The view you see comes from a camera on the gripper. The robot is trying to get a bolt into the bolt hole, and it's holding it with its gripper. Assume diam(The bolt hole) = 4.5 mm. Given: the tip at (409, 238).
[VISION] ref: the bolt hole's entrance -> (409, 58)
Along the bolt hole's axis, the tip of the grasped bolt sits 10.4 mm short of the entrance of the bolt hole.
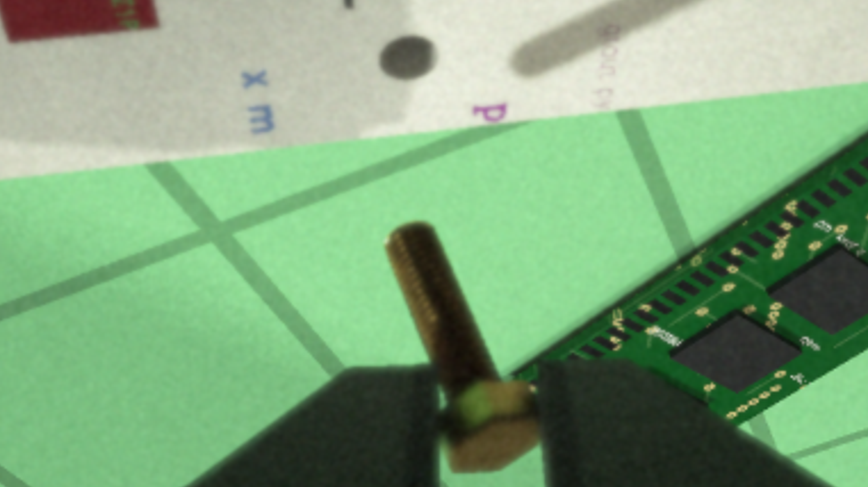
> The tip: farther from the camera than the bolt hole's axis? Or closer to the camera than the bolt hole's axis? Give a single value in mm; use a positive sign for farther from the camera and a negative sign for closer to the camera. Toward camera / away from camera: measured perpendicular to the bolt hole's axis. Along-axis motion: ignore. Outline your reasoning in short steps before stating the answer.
Tip at (409, 238), bolt hole at (409, 58)
Gap along the axis ≈ 10.4 mm
Pushed straight in, it lands at (392, 135)
Its miss has a component of 73.1 px farther from the camera
Scale that way ≈ 9.38 px/mm
Offset = 73.1 / 9.38 = 7.8 mm
Answer: 7.8
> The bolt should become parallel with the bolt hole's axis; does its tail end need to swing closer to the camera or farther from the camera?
closer
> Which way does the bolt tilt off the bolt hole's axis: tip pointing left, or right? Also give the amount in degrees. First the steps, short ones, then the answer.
Tip at (409, 238)
10 mm back along its center line: (455, 347)
If it were straight, that would be at (427, 353)
The difference has a component of 28.2 px right
At about 14.95 px/mm, that's 28.2 / 14.95 = 1.9 mm
Its tail end leans asin(1.9 / 10) = 11° that way, so its tip points left
Answer: 11° left
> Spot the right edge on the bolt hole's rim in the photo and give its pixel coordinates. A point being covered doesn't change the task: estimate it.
(439, 53)
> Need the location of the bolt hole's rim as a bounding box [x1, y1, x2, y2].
[379, 35, 439, 80]
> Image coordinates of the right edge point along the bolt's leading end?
(435, 229)
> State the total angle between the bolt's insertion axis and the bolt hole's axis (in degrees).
11
